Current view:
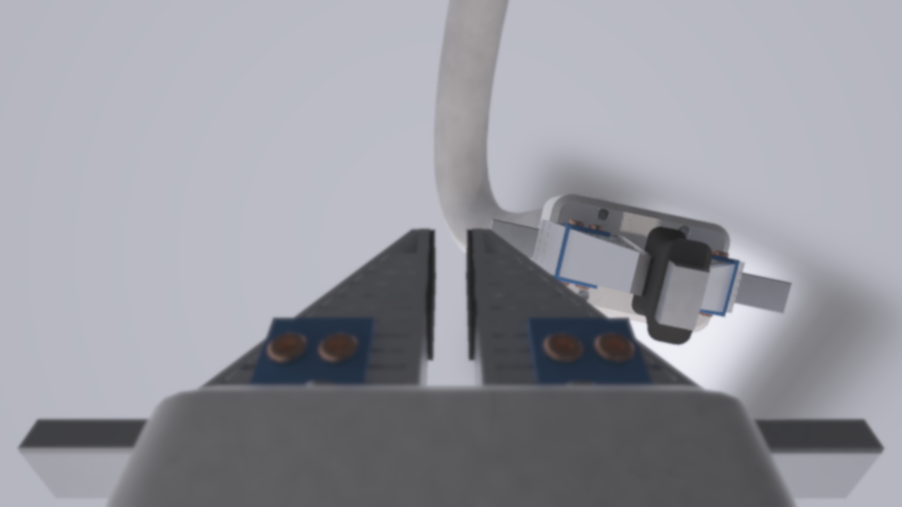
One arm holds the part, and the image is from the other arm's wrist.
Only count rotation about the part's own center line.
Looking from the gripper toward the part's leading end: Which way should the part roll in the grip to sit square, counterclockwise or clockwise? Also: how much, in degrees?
2° counterclockwise
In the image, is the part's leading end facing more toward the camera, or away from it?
toward
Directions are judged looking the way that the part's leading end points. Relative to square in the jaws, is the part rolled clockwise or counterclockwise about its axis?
clockwise
